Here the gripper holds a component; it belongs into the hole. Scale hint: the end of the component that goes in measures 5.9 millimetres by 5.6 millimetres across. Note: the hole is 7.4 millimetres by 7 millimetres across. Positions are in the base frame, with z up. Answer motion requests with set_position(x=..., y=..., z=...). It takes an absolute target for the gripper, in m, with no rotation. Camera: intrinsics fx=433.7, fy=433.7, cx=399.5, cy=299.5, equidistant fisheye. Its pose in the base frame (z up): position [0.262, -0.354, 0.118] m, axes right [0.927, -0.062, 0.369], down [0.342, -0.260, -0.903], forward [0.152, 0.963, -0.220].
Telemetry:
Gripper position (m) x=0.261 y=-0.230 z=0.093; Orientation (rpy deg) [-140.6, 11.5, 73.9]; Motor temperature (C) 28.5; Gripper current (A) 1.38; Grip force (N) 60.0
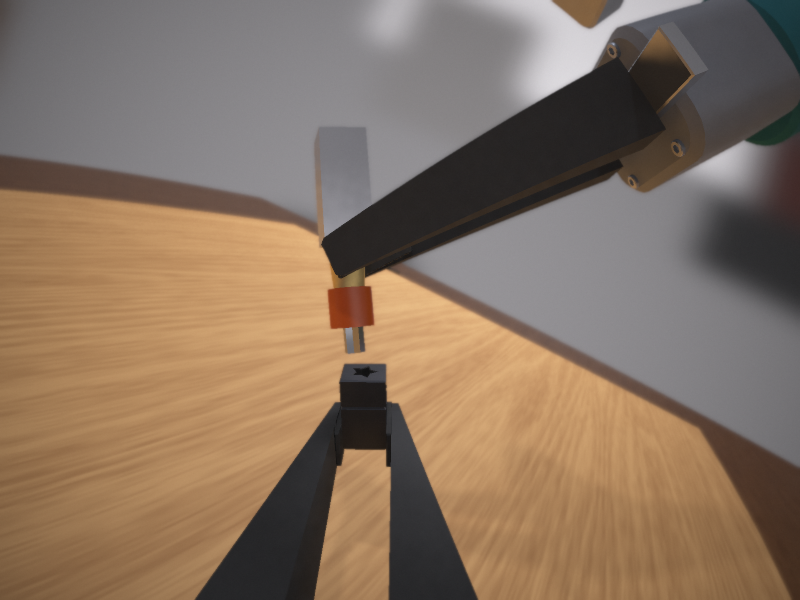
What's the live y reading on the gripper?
-0.230
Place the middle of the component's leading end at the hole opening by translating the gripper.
set_position(x=0.265, y=-0.230, z=0.088)
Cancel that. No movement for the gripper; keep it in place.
set_position(x=0.261, y=-0.230, z=0.093)
